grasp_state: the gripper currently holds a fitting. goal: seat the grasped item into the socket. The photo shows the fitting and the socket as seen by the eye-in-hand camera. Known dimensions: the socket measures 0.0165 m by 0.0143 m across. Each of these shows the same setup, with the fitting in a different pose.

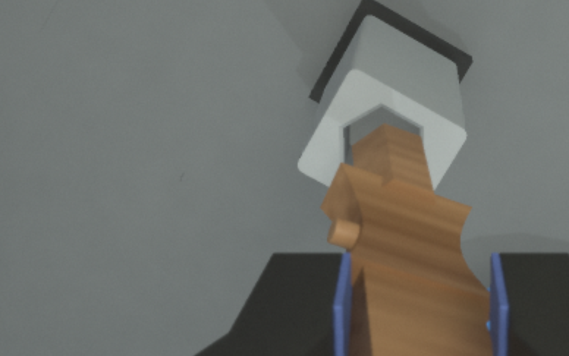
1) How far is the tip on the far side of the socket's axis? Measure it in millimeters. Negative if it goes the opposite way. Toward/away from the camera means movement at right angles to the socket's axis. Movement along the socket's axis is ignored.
-1.9

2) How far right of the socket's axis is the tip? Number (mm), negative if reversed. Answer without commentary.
1.3

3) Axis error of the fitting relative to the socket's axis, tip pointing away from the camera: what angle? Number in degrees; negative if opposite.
-10
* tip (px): [388, 156]
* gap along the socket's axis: 9.2 mm

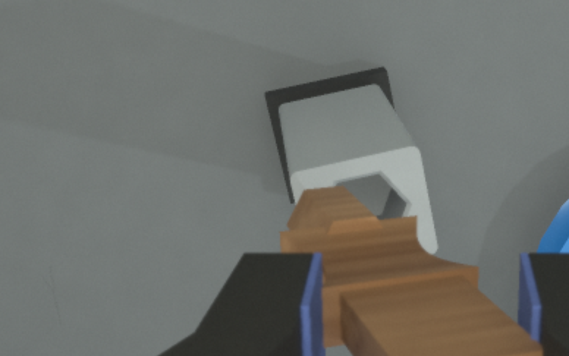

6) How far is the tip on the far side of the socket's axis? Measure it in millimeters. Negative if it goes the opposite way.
-4.9

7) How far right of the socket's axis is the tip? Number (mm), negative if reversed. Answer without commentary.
-7.7
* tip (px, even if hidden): [323, 219]
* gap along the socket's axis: 9.5 mm

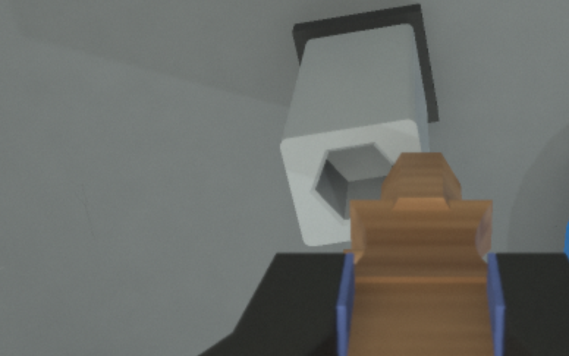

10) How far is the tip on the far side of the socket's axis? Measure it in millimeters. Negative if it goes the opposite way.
-2.2

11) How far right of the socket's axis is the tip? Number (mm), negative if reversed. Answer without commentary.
11.4

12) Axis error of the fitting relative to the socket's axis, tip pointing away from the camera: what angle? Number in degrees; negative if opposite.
3
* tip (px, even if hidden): [421, 182]
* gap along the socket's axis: 3.1 mm

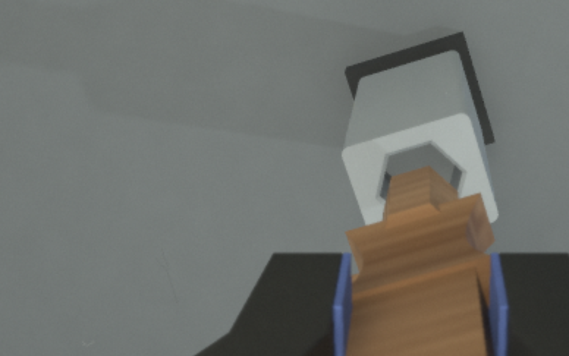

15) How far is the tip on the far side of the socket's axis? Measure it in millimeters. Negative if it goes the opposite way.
0.0

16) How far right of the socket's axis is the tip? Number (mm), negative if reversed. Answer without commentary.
-0.1

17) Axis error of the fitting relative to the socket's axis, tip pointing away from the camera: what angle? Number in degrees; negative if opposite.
0
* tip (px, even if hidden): [420, 200]
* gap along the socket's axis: 8.5 mm
